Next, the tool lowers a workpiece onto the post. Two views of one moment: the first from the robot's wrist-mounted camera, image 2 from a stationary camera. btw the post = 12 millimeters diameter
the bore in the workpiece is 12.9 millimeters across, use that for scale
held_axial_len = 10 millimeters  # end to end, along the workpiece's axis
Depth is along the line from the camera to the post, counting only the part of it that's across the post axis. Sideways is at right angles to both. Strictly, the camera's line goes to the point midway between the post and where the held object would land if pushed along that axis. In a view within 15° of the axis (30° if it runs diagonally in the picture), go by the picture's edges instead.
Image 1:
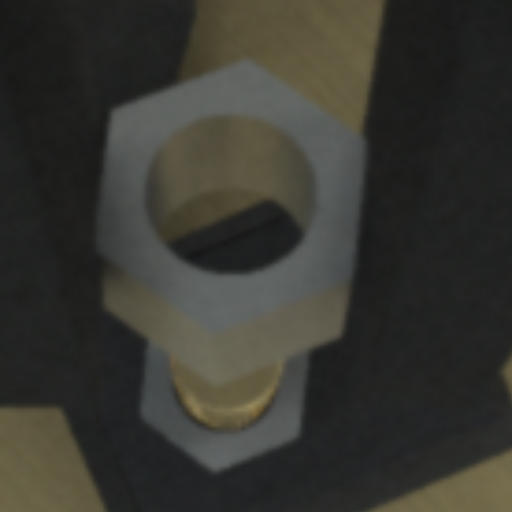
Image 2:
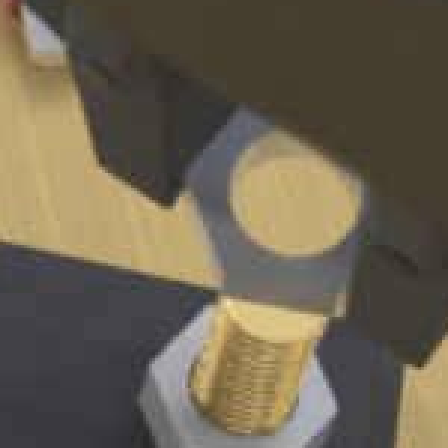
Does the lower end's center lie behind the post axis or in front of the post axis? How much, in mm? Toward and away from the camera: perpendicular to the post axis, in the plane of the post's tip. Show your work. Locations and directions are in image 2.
Lower end at (292, 217), post at (277, 295)
Gap along the axis ≈ 24.6 mm
Pushed straight on, it lands at (254, 325)
Its miss has a component of 36.2 px toward the viewer
Scale that way ≈ 7.95 px/mm
Offset = 36.2 / 7.95 = 4.6 mm
Answer: 4.6 mm in front
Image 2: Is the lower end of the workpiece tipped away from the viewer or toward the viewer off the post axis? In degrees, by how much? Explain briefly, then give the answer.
If it were straight, the workpiece would be seen about 31° from end-on
It's seen about 14° from end-on
Its top leans 31 - 14 = 17° toward the viewer, so its lower end points away from the viewer
Answer: 17° away
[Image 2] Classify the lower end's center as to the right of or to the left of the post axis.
Left
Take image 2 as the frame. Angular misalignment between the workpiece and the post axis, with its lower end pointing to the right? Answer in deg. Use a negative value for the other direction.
3
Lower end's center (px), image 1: (231, 260)
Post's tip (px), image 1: (227, 355)
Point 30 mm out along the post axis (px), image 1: (230, 309)
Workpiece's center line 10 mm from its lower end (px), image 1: (231, 195)
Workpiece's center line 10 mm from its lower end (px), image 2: (295, 193)
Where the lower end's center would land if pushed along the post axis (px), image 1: (228, 307)
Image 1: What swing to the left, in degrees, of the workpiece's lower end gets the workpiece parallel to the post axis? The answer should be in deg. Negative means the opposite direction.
1
